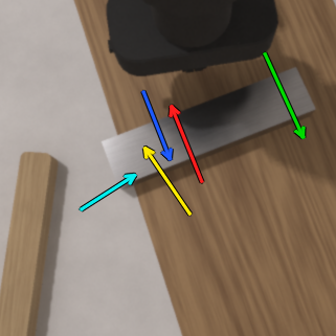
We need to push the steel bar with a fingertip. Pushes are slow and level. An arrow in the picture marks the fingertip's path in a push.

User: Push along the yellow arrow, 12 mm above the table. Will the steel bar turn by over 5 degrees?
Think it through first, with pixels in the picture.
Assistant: The push goes from [189, 213] to [145, 148].
In the picture, it goes mostly up.
The center of mass is at [209, 128].
The push's line passes left of the center of mass.
Pushing up, left of the center of mass, turns it clockwise.
Answer: Yes
